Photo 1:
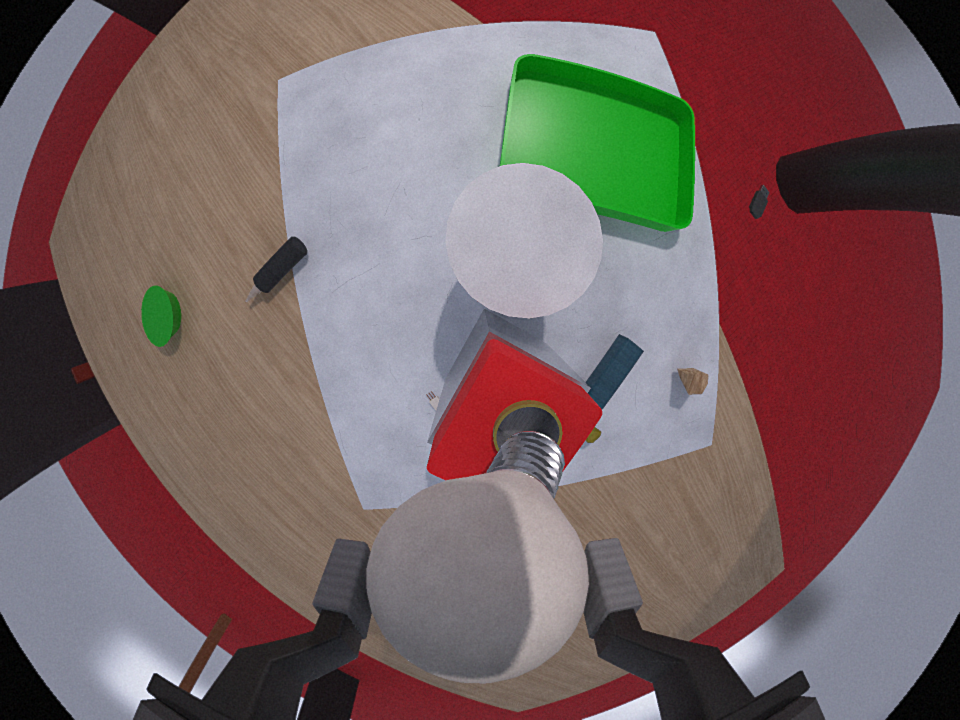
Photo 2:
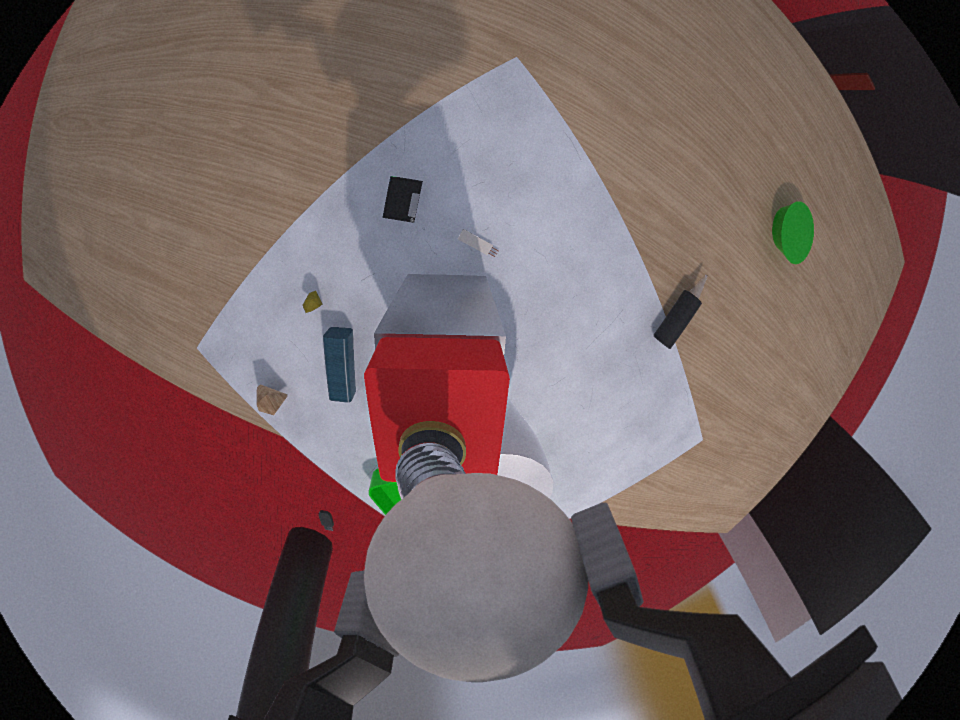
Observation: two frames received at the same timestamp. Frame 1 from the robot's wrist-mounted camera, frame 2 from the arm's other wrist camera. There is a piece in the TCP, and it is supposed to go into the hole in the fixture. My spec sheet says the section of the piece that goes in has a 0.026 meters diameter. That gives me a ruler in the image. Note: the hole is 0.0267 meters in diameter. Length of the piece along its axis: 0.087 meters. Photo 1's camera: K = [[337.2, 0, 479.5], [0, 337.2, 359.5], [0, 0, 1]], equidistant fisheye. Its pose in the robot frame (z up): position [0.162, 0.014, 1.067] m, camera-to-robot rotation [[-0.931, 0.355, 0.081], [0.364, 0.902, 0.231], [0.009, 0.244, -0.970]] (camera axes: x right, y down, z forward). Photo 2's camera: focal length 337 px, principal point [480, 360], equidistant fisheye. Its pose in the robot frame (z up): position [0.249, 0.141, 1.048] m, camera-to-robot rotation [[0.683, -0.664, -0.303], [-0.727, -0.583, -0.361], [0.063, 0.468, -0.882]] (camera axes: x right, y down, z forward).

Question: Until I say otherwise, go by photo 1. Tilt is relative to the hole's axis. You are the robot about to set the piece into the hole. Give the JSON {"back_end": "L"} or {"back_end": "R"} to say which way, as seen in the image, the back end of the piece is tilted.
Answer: {"back_end": "L"}
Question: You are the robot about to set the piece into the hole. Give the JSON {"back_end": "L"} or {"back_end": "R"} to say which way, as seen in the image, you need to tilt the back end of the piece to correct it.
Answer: {"back_end": "R"}
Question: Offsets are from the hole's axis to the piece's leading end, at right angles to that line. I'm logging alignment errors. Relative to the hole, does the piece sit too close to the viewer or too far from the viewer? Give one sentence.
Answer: It sits too far from the viewer.
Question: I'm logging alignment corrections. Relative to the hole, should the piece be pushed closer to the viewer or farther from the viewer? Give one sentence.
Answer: It should be pushed closer to the viewer.
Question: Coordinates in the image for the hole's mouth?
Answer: [528, 436]
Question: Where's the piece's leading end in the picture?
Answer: [532, 457]
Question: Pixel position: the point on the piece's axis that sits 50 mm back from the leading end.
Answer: [489, 555]
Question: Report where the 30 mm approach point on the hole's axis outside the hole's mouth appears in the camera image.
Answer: [540, 475]
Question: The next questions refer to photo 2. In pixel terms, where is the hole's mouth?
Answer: [432, 453]
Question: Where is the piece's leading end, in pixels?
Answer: [426, 469]
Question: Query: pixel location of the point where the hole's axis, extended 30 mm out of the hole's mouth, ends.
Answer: [428, 508]
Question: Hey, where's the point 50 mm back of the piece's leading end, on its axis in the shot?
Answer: [465, 555]
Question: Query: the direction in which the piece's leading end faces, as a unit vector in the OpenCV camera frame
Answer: [-0.35, -0.21, 0.92]
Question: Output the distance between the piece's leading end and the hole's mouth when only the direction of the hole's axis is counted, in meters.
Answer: 0.0121 m
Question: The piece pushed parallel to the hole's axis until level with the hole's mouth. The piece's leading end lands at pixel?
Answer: [428, 448]
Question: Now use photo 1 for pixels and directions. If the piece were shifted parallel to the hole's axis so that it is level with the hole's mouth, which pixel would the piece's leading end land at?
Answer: [528, 442]
